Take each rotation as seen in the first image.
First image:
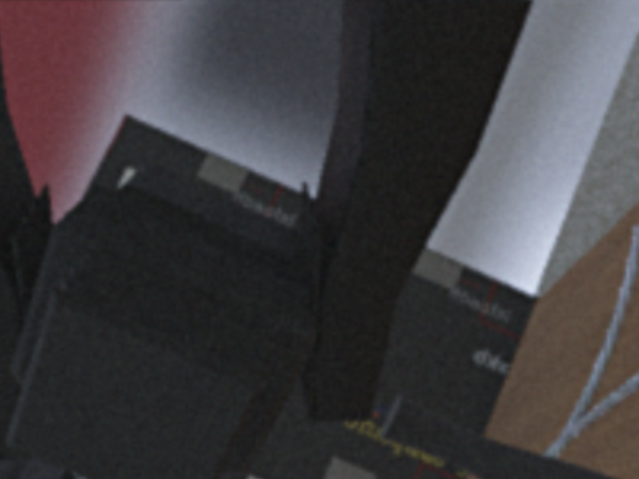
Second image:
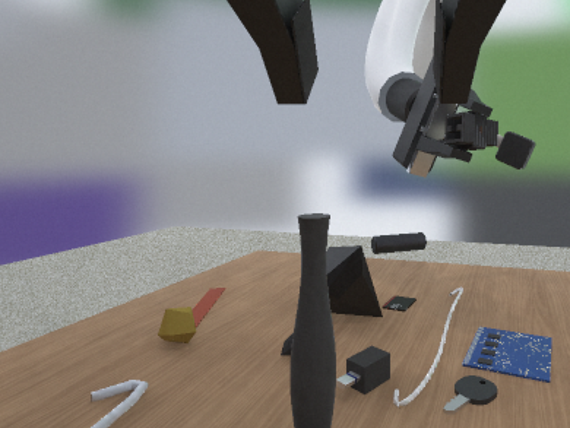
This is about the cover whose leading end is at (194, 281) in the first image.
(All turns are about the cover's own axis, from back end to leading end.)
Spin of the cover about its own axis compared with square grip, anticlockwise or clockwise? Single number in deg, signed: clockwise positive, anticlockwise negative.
23
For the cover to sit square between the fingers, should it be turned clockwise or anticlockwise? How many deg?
Anticlockwise, 23°
